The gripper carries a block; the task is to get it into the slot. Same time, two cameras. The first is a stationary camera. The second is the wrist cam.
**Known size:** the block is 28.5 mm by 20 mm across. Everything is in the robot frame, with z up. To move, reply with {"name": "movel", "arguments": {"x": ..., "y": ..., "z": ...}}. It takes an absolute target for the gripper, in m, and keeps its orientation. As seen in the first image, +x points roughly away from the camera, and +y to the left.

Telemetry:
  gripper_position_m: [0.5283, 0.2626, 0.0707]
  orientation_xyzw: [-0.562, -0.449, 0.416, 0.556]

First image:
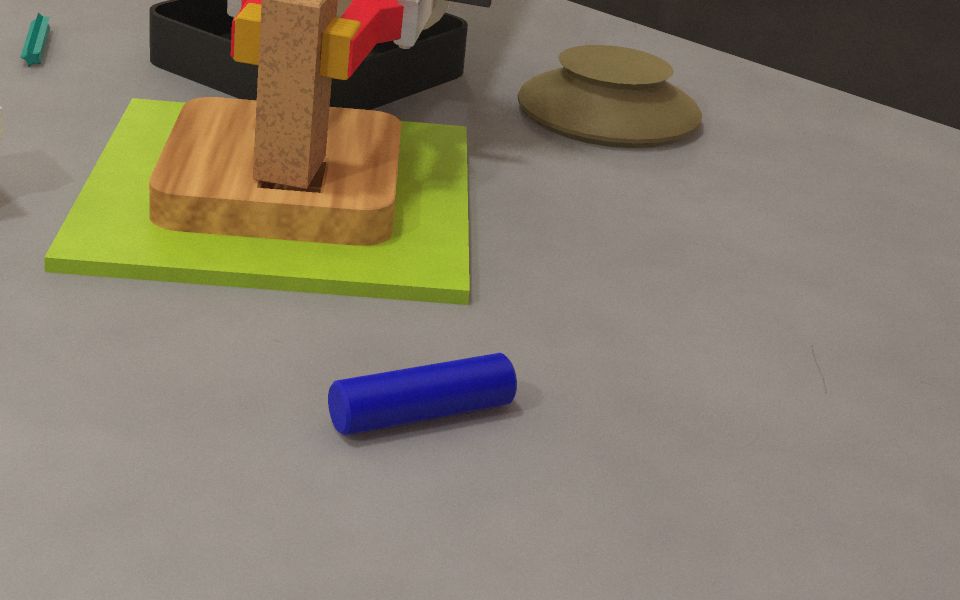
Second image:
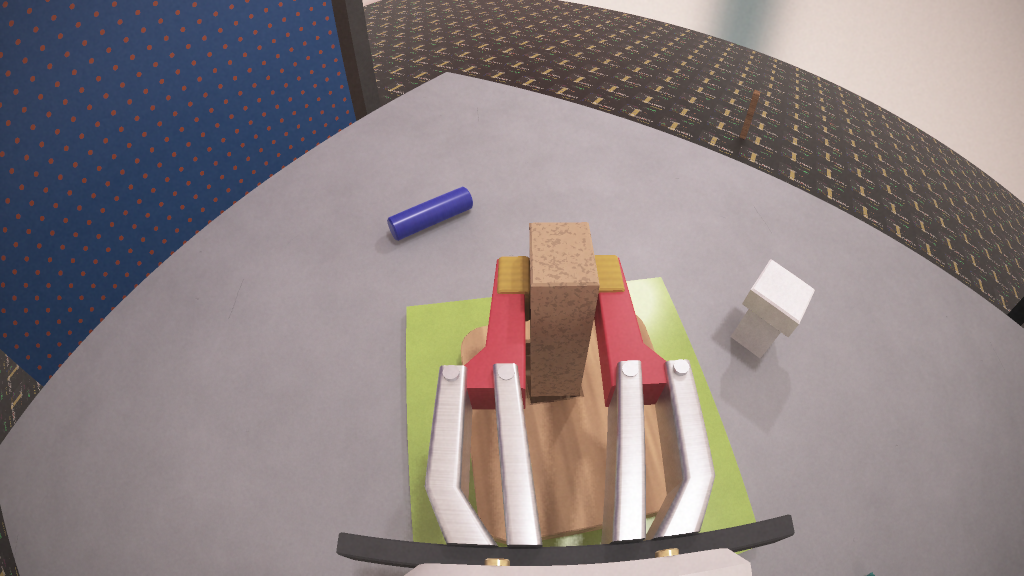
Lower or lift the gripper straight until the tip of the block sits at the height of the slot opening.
{"name": "movel", "arguments": {"x": 0.5283, "y": 0.2626, "z": 0.0698}}
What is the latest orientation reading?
[-0.562, -0.449, 0.416, 0.556]
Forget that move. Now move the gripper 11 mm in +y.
{"name": "movel", "arguments": {"x": 0.5283, "y": 0.2736, "z": 0.0707}}
